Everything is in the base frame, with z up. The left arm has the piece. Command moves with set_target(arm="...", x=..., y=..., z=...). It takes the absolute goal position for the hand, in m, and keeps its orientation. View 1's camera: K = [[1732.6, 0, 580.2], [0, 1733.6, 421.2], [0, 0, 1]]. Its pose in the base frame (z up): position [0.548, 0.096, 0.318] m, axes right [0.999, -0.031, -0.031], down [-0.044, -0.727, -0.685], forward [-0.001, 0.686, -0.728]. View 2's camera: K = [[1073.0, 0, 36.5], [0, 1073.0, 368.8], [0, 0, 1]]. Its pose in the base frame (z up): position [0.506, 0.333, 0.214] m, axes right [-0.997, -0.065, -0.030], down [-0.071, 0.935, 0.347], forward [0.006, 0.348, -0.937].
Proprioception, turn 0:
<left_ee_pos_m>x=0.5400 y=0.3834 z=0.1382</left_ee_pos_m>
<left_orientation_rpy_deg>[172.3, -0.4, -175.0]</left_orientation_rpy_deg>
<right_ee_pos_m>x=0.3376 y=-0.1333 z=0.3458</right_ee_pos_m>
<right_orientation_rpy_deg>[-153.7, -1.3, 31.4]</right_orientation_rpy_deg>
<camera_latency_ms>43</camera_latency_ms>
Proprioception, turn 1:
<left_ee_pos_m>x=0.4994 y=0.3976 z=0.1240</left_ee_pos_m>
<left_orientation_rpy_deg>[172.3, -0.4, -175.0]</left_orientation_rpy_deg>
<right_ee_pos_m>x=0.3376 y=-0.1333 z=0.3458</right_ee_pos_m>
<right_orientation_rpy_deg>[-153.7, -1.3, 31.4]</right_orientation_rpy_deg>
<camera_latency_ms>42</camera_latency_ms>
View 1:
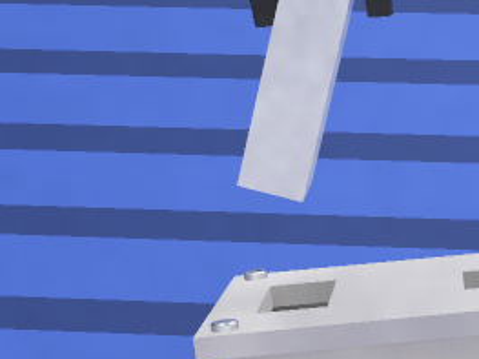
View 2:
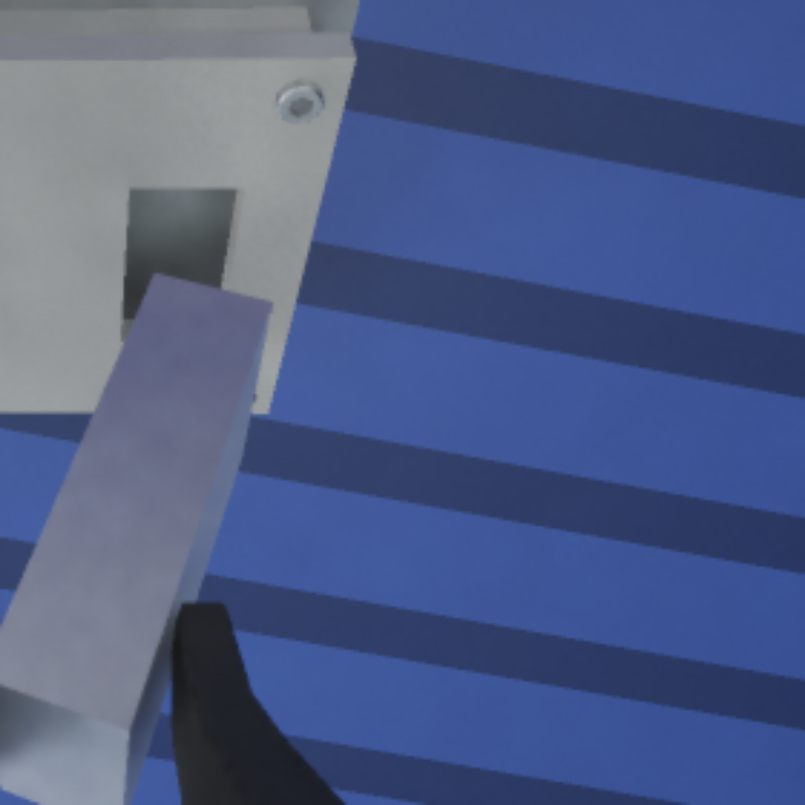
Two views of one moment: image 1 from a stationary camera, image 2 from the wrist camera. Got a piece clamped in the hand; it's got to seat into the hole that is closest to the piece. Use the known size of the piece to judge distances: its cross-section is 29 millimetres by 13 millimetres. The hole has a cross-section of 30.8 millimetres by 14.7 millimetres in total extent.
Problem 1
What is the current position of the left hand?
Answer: x=0.4994 y=0.3976 z=0.1240
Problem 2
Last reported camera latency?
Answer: 42 ms
